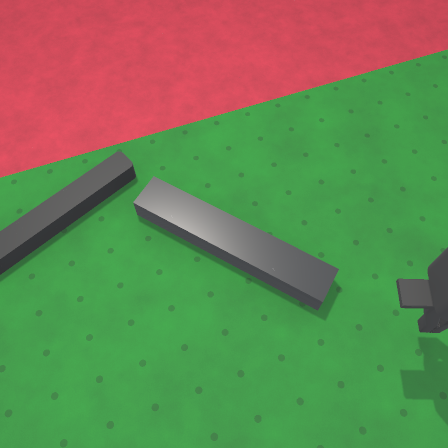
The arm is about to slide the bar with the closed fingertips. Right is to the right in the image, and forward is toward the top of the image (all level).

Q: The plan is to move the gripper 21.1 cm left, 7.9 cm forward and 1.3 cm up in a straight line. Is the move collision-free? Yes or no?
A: Yes
